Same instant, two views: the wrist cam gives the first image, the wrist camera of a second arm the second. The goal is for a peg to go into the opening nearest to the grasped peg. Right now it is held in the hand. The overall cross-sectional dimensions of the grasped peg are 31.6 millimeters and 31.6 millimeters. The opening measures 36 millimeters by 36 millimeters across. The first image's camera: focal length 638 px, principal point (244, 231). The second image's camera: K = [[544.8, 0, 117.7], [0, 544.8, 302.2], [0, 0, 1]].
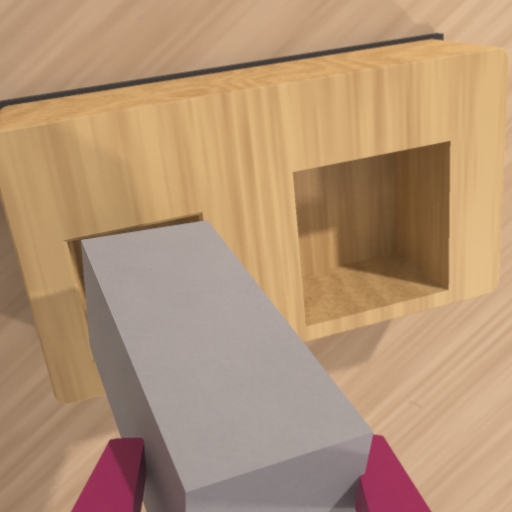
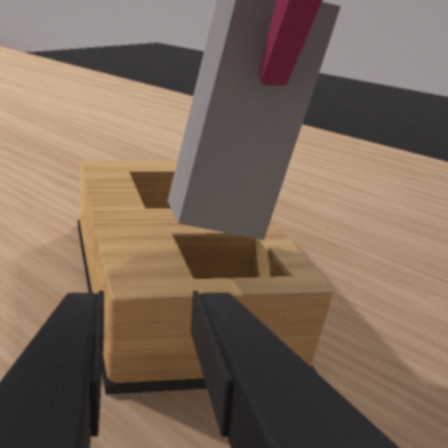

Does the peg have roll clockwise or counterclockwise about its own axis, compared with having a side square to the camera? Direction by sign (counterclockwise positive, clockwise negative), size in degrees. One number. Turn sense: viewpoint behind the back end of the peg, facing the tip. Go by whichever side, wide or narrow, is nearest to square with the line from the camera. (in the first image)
-21.5
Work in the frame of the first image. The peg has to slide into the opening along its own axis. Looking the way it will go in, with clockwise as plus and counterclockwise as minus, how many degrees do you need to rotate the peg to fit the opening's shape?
-6.6°
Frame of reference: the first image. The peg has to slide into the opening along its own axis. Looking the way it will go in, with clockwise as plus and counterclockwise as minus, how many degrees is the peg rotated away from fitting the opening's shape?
+6.6°
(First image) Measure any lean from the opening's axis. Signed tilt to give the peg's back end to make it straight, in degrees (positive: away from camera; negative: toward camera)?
-10.8°
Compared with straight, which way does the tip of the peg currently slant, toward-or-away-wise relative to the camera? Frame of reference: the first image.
Toward the camera
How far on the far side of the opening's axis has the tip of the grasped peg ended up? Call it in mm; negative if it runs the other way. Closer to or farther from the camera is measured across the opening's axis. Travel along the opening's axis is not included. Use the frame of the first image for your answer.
-8.3
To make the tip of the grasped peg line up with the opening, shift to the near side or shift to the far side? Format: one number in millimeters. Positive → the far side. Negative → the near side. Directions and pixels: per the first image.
8.3
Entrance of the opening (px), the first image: (146, 288)
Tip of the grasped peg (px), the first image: (148, 284)
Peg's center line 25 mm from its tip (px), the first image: (179, 343)
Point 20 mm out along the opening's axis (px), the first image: (157, 321)
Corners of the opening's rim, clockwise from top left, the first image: (67, 243), (199, 215), (216, 328), (94, 358)
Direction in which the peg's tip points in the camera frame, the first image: [-0.40, -0.47, 0.79]
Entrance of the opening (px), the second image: (228, 253)
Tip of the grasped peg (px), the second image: (213, 219)
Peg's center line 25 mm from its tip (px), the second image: (231, 152)
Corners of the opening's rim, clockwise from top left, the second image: (173, 234), (256, 233), (289, 275), (195, 277)
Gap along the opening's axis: 15.0 mm
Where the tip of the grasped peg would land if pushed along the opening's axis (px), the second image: (207, 254)
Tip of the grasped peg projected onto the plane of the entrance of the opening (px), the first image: (140, 261)
